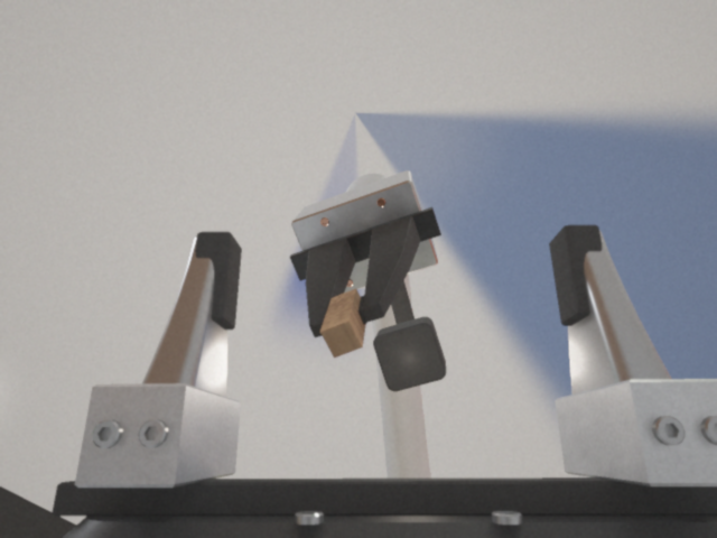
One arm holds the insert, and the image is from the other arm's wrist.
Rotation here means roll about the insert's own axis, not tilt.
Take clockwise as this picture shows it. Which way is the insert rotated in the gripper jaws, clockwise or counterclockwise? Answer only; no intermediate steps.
counterclockwise
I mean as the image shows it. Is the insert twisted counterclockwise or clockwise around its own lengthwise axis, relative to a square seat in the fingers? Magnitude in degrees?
5° counterclockwise
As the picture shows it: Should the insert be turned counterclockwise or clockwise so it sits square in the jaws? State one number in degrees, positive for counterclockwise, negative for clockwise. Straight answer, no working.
-5
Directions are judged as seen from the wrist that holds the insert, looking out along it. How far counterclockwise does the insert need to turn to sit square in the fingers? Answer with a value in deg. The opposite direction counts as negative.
5
